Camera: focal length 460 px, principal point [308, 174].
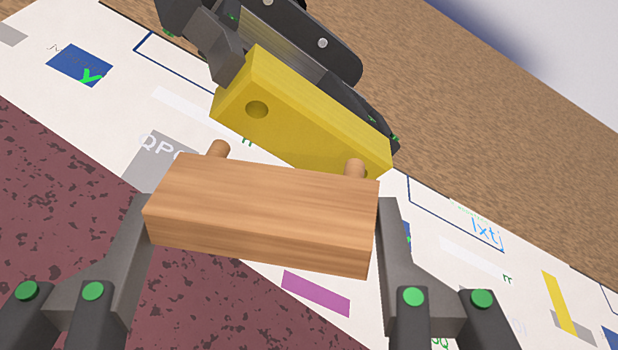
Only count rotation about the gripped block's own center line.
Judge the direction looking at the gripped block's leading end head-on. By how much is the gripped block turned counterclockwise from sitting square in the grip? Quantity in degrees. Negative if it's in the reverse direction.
2
